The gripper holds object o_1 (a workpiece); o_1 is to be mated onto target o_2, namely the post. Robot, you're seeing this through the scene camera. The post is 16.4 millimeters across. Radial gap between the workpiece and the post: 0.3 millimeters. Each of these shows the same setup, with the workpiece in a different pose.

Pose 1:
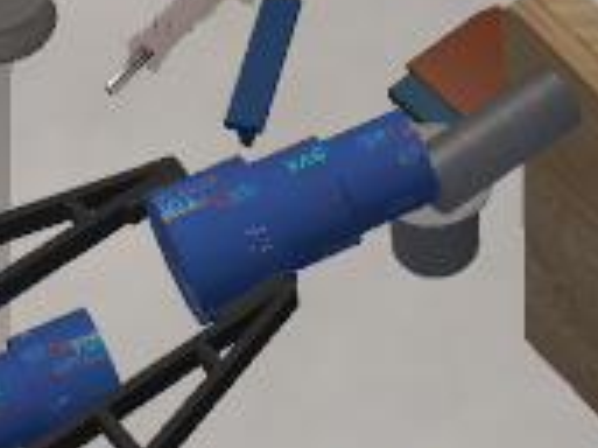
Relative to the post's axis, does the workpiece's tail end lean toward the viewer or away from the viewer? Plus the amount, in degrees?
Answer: Away, 7°

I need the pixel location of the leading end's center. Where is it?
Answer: (416, 154)

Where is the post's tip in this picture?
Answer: (427, 184)

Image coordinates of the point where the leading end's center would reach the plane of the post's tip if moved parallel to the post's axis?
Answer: (425, 149)

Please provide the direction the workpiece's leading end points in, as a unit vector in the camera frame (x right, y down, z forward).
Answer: [0.88, -0.40, 0.25]

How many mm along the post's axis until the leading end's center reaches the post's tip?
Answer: 2 mm

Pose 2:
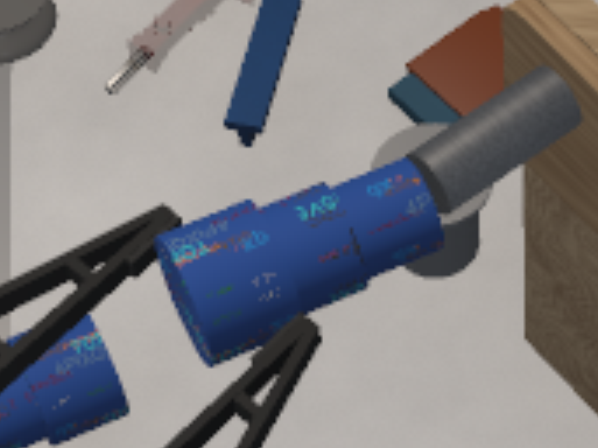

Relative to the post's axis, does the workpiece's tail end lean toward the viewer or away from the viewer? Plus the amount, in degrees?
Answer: Away, 6°

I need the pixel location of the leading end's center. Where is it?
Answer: (423, 203)

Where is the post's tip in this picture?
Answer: (427, 184)

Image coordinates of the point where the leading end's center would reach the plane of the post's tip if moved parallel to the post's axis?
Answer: (435, 195)

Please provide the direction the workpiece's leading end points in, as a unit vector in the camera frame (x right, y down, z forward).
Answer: [0.89, -0.38, 0.26]

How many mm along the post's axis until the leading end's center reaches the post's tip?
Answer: 3 mm

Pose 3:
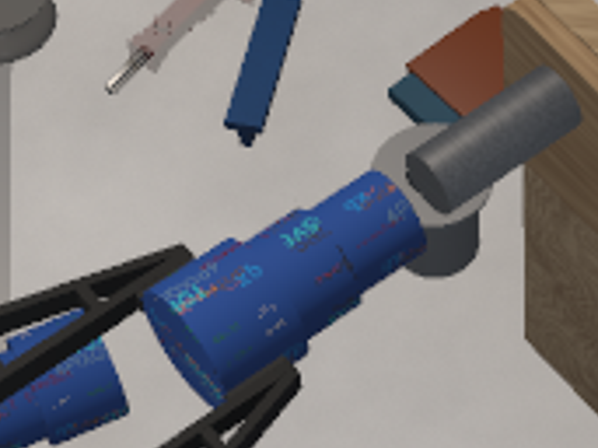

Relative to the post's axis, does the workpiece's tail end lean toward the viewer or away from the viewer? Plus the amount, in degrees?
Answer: Toward, 1°

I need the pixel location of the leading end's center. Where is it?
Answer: (396, 211)

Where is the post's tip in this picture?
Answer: (427, 184)

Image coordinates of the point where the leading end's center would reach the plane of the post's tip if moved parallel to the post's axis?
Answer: (428, 190)

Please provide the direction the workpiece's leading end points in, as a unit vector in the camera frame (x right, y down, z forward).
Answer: [0.76, -0.53, 0.37]

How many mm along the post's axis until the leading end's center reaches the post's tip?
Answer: 9 mm
